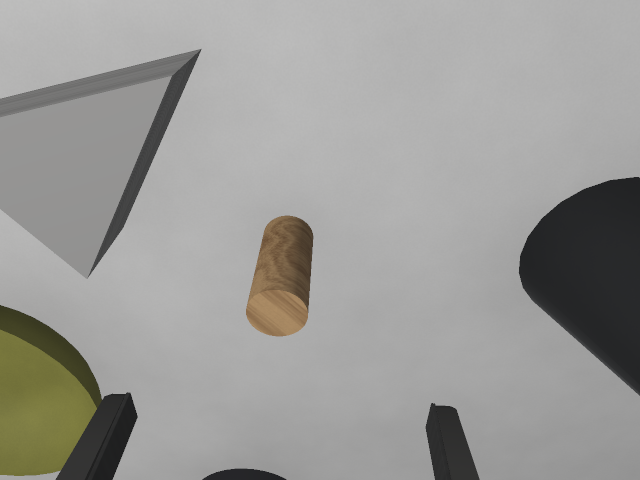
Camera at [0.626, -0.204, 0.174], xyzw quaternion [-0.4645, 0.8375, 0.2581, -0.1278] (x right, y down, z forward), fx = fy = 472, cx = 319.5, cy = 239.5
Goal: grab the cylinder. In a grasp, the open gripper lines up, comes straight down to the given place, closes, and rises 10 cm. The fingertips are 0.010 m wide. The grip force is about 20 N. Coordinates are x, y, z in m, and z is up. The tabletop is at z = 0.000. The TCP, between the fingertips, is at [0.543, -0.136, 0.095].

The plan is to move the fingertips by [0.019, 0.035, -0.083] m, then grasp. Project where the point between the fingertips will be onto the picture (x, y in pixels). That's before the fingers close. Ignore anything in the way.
[204, 243]

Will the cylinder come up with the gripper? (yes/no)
no

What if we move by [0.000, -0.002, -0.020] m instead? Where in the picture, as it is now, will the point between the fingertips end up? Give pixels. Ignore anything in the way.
[293, 351]

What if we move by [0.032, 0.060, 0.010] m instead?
[13, 451]

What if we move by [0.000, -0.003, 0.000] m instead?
[288, 406]

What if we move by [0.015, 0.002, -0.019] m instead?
[250, 324]

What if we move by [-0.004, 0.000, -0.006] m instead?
[290, 398]

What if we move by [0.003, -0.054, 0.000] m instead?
[468, 324]

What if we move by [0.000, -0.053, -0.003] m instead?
[466, 326]
